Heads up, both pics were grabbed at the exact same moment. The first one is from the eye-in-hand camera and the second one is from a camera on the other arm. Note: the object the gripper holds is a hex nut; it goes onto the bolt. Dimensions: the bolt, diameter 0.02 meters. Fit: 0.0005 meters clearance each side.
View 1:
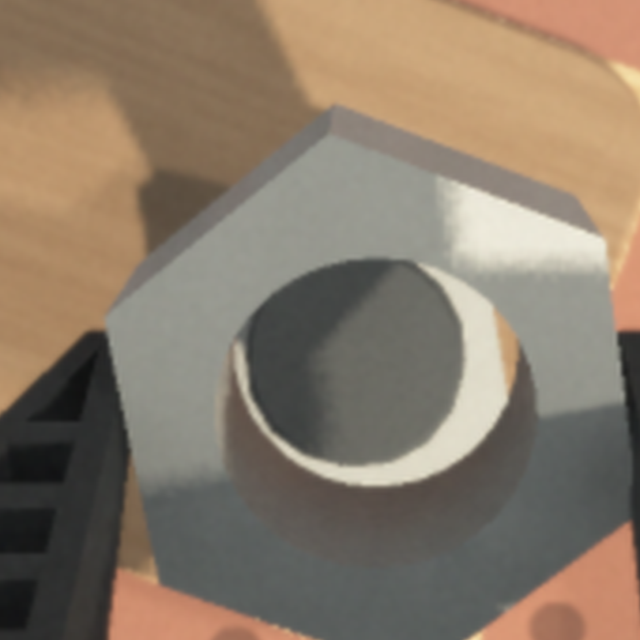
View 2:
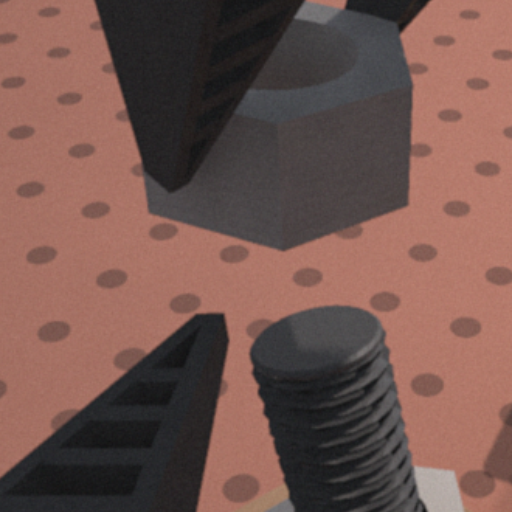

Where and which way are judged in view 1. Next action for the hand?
Tilt the hex nut's tail end 15° up in the image, pivoting on its leading end. Move the hex nut 1.1 mm left. Then slide it straight on.

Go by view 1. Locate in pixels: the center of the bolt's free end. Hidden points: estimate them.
(355, 356)

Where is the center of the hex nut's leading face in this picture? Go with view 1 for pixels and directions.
(375, 351)

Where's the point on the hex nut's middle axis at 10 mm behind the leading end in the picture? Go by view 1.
(375, 387)

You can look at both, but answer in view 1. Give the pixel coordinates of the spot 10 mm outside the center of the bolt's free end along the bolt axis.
(357, 355)

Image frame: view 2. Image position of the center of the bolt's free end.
(315, 336)

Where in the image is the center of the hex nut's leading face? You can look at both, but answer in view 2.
(279, 173)

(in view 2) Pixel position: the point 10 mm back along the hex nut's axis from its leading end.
(275, 104)

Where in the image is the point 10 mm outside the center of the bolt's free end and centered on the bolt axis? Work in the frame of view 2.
(299, 273)

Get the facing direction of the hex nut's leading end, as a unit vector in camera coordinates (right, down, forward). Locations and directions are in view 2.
[-0.07, 0.77, 0.63]

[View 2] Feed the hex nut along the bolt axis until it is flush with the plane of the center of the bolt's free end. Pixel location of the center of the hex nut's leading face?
(319, 332)

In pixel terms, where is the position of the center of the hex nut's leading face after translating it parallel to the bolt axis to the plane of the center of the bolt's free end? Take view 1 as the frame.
(368, 355)

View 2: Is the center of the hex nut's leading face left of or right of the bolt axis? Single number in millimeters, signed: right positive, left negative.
0.7

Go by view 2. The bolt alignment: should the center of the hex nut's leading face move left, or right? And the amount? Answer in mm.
0.7 mm left

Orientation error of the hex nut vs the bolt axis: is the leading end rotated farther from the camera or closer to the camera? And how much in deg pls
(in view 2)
12° farther
